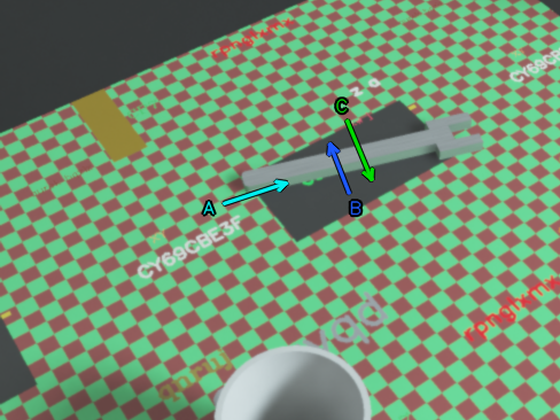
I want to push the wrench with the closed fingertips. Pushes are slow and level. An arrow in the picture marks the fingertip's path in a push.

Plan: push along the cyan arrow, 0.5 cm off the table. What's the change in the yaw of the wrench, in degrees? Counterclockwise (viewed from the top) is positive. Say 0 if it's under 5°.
0
